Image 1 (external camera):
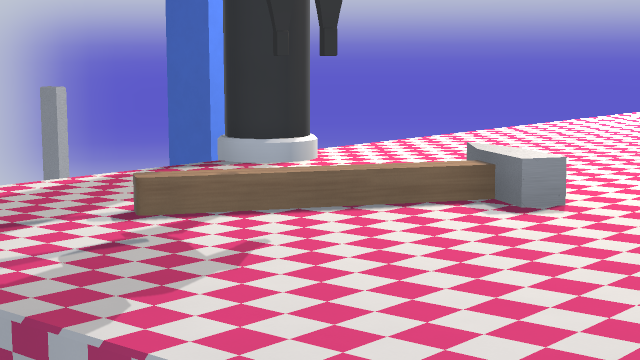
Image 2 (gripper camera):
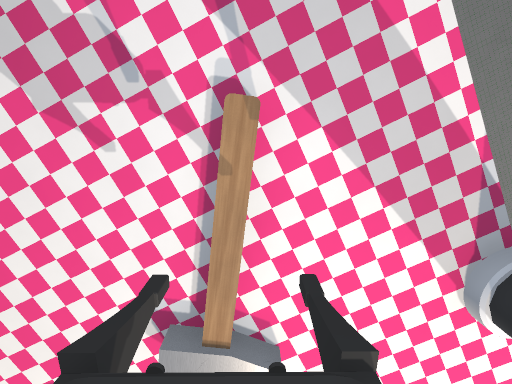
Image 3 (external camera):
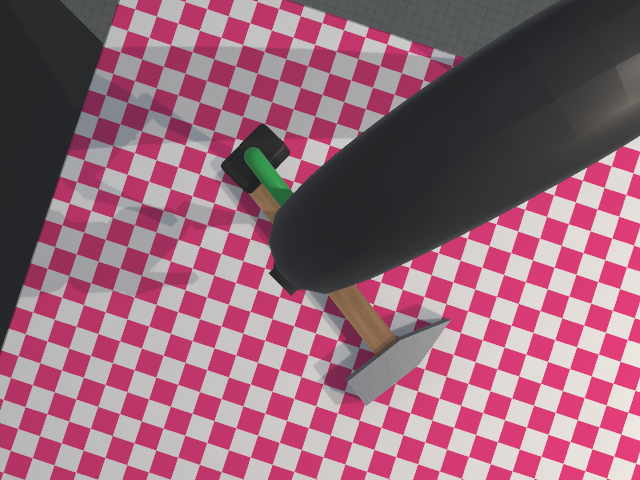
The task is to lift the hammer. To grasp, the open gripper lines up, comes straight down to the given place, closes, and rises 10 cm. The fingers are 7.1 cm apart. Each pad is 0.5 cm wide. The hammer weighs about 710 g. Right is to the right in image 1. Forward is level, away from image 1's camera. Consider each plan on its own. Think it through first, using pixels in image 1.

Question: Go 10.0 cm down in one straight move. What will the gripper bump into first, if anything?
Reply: Path of the gripper's tip: (303, 55) to (304, 214)
Height above the table: 9.2 cm to -0.8 cm
After 9.2 cm, a finger hits the table at (280, 195).
Answer: The table

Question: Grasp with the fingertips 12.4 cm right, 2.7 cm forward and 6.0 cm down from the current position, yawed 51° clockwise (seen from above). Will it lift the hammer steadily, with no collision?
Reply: Open fingertips: (475, 151) and (511, 142)
Their height above the table: 3.2 cm
Way in: clear.
Between the pads: nothing. They close 0.2 cm short of it.
Answer: No.
